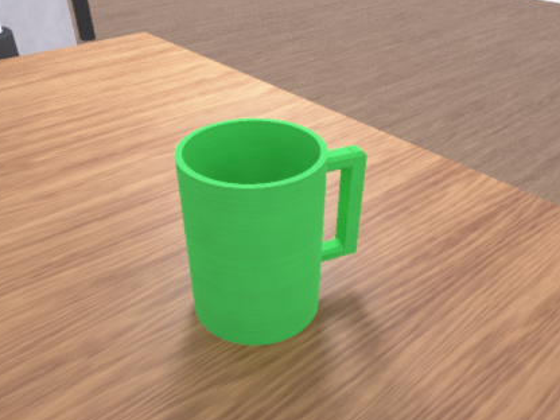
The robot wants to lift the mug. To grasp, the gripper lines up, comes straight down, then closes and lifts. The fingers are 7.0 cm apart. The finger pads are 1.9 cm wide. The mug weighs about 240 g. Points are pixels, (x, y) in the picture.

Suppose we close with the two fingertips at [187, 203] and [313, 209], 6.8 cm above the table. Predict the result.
A finger hits the mug on the way in.
